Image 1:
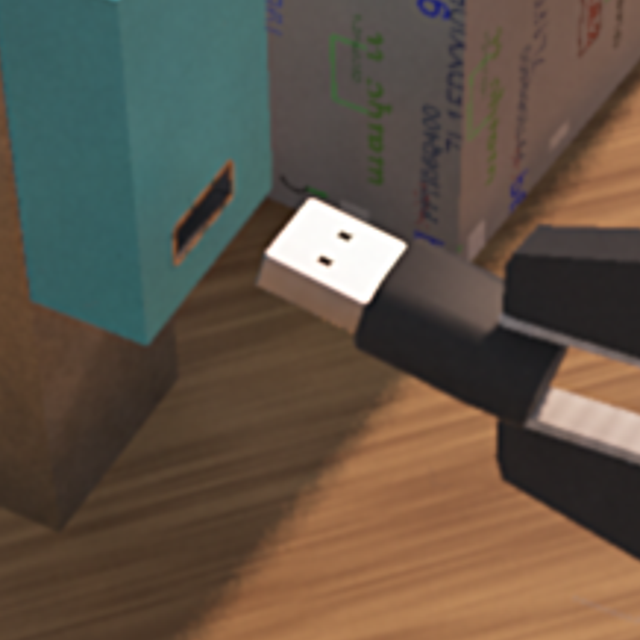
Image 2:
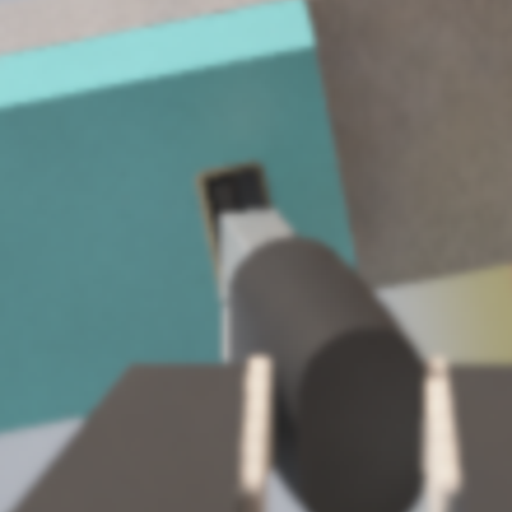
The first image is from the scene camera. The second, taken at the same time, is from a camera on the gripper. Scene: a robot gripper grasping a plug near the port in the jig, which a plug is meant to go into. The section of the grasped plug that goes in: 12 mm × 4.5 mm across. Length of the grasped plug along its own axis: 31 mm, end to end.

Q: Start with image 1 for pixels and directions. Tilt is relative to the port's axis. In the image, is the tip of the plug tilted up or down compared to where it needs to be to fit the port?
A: up
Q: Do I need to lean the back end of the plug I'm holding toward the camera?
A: Yes.
